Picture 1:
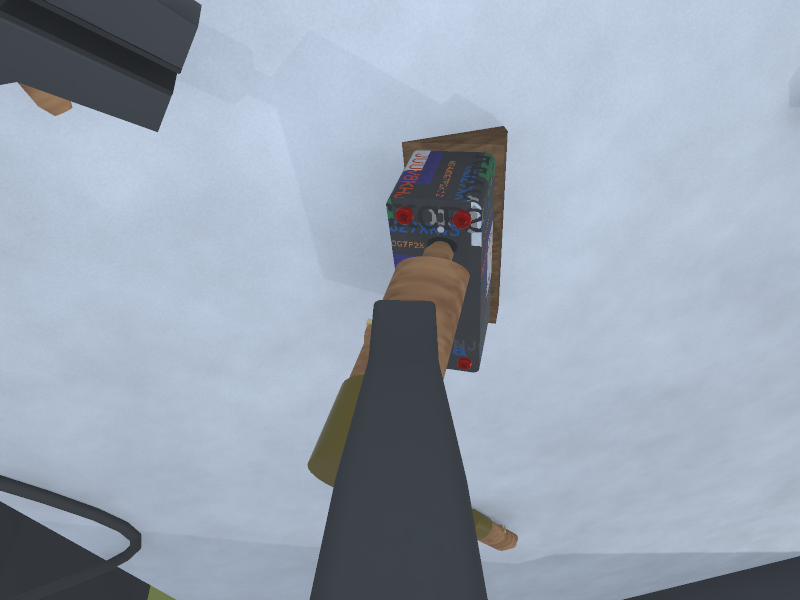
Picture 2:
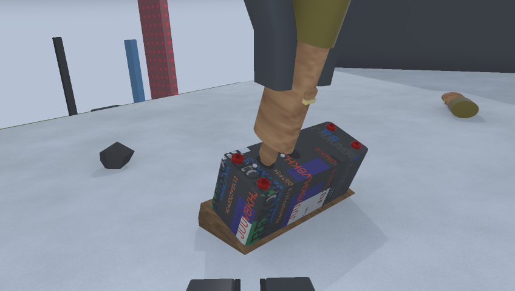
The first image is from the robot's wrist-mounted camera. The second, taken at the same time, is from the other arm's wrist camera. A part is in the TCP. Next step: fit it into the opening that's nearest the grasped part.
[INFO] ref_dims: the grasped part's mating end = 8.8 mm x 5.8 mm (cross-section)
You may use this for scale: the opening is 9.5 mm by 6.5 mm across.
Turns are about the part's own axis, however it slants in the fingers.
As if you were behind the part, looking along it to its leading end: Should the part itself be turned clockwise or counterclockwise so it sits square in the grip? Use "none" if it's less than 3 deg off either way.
Clockwise

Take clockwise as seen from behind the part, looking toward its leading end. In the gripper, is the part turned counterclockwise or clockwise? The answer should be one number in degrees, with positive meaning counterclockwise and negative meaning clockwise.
6

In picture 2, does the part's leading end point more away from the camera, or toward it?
Away

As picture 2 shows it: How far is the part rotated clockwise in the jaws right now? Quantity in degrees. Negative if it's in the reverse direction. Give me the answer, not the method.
-6
